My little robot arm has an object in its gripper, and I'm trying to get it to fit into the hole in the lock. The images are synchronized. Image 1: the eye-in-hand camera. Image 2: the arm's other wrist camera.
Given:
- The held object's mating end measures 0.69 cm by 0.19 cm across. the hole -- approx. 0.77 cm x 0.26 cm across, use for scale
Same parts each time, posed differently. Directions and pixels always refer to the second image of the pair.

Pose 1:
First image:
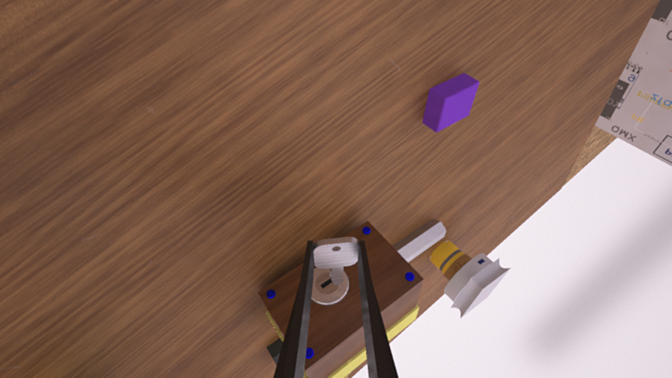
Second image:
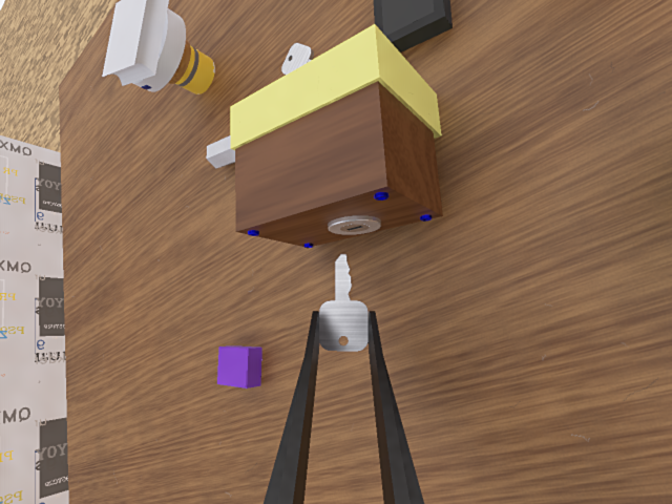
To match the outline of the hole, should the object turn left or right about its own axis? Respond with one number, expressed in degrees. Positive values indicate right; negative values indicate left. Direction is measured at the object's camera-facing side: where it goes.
-28
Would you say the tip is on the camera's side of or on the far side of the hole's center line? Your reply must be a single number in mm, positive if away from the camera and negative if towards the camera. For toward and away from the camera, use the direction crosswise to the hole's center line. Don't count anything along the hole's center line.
-6.7
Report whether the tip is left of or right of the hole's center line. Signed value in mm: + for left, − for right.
5.4

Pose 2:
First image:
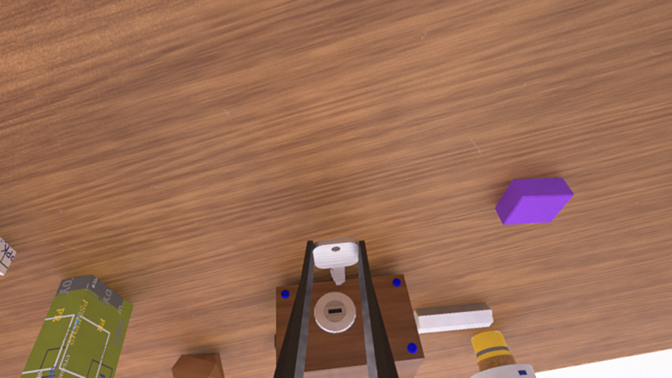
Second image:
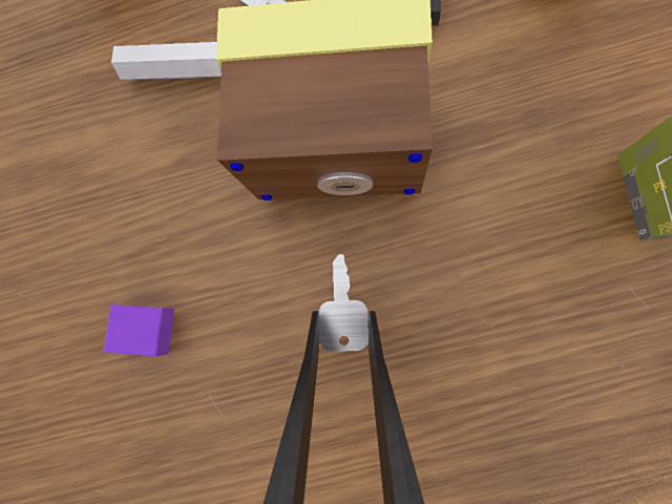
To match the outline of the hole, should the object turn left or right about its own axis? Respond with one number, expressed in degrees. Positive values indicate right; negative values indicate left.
0
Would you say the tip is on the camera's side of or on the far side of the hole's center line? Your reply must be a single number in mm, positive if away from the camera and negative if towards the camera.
2.4
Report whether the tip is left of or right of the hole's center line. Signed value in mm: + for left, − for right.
1.9

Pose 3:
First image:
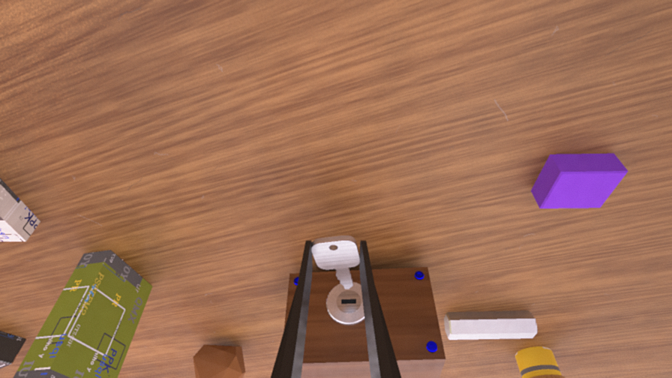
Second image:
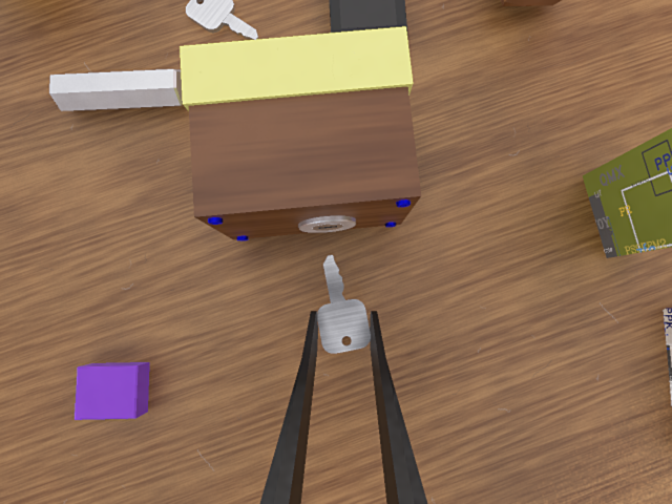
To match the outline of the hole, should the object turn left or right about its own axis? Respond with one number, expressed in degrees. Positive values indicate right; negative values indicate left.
0
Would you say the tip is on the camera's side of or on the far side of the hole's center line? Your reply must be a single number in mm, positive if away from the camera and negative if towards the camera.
1.7

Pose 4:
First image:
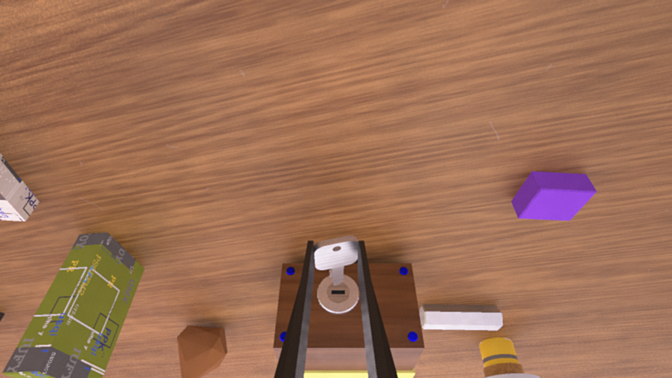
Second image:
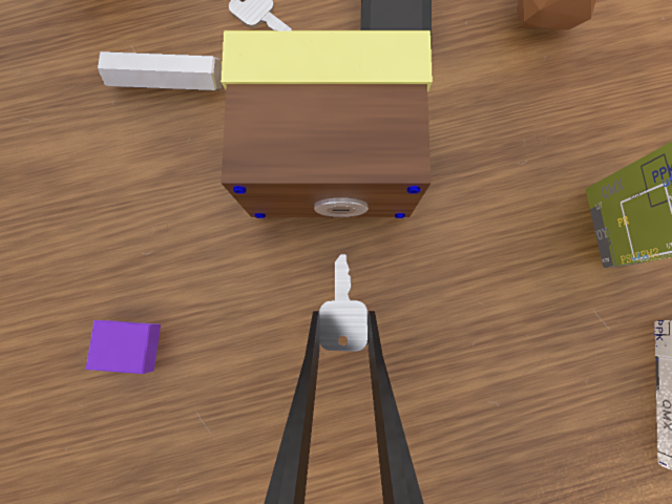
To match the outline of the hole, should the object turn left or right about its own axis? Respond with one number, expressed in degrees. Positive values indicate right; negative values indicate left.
13
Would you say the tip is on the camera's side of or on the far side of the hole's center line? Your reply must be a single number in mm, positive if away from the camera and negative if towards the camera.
-5.3
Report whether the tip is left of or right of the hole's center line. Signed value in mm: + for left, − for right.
-1.2
